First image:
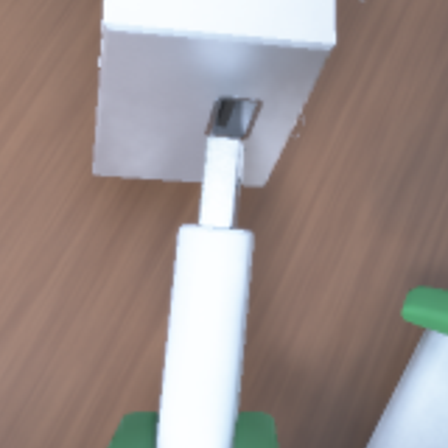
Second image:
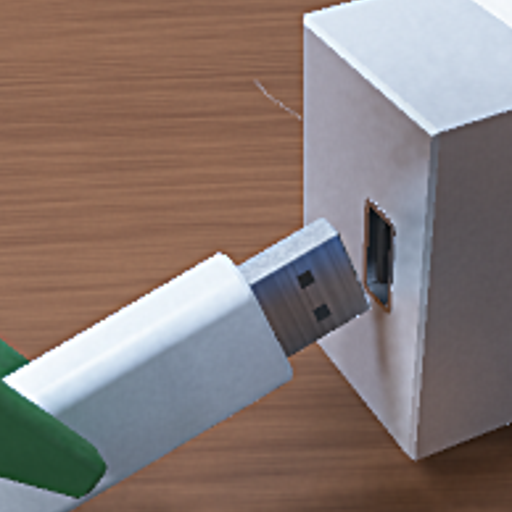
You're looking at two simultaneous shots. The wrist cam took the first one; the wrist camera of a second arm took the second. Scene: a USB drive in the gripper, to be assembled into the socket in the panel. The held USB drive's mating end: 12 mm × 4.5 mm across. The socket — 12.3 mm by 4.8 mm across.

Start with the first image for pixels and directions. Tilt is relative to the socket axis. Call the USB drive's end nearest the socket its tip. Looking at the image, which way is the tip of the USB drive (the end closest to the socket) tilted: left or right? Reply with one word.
right
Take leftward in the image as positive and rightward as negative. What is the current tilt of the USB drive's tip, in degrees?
-4°
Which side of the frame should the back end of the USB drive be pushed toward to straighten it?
Right
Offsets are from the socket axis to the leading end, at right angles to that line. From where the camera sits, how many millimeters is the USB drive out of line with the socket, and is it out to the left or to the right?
0.8 mm, to the left
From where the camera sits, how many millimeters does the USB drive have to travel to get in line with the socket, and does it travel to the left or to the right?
0.8 mm, to the right
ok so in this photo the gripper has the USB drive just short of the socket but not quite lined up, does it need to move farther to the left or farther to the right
farther to the right
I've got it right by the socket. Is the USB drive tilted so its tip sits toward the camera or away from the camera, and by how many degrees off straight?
Tip toward the camera, 17°
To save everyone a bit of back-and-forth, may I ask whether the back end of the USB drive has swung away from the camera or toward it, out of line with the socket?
Away
